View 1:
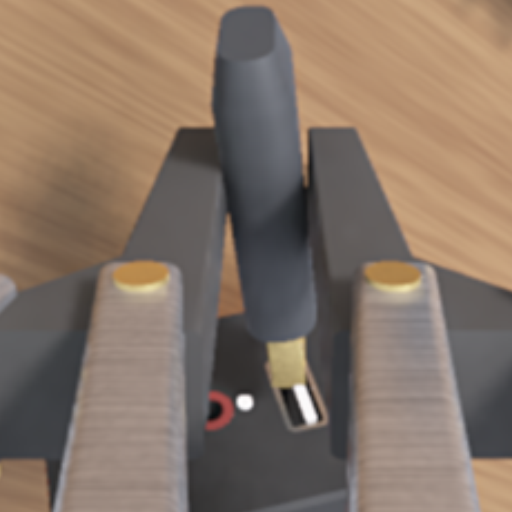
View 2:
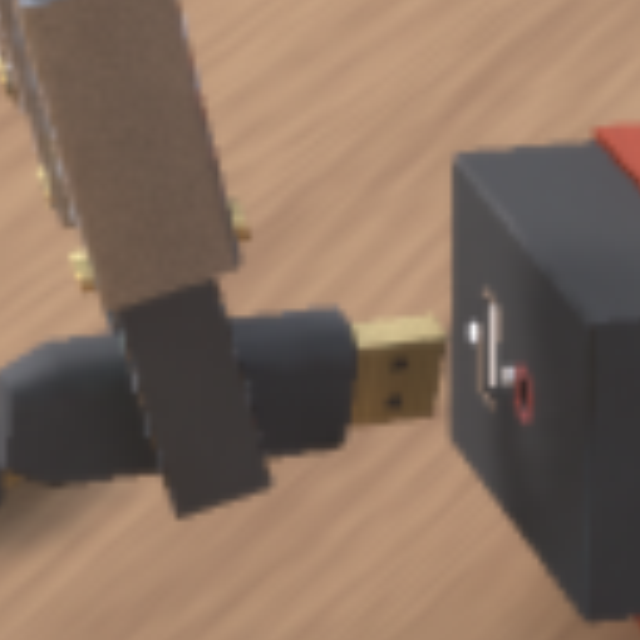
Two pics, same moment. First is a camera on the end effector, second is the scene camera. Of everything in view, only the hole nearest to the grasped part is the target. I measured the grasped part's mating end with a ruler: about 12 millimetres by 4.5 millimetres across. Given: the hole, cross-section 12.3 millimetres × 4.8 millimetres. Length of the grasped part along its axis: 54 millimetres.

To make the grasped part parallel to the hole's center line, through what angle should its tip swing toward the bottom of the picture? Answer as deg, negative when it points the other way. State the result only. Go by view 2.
+1
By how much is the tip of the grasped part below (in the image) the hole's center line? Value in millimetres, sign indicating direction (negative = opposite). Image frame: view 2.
+1.3
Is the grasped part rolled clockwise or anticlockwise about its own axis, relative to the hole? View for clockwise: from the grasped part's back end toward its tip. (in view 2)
clockwise
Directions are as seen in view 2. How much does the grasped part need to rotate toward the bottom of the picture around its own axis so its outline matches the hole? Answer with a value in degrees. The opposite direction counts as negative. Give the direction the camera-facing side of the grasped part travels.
-15
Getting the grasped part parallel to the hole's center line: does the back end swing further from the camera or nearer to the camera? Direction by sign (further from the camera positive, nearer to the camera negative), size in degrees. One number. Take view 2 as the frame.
+6
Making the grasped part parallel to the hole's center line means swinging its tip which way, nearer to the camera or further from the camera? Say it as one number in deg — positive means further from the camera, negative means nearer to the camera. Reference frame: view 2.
-6
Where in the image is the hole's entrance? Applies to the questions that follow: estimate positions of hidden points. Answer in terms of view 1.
(296, 391)
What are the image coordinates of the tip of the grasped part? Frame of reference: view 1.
(288, 354)
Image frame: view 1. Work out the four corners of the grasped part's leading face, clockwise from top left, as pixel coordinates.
(272, 323), (302, 321), (305, 387), (273, 389)
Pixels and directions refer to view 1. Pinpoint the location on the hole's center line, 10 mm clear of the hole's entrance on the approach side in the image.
(296, 343)
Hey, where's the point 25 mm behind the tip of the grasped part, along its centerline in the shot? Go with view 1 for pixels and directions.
(271, 223)
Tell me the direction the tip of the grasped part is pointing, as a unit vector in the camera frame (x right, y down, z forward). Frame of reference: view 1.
[0.10, 0.81, 0.58]
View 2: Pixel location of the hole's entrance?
(489, 349)
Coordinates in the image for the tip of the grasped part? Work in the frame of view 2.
(434, 366)
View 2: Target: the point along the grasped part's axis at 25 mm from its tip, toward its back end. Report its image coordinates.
(235, 391)
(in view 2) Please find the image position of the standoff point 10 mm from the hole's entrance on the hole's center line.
(408, 357)
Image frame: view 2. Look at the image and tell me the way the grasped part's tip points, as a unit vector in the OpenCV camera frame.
[0.89, -0.18, 0.42]
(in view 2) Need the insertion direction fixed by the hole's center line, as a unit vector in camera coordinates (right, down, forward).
[0.93, -0.14, 0.34]
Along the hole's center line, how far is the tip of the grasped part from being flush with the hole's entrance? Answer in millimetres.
7.0 mm
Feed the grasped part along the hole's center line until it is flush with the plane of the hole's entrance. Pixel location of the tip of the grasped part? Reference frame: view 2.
(491, 360)
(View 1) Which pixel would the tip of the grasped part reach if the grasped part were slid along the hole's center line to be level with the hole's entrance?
(288, 388)
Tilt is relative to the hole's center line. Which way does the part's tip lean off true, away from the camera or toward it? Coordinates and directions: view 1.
Away
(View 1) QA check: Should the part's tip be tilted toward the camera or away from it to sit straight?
The tip should be tilted 3° toward the camera.
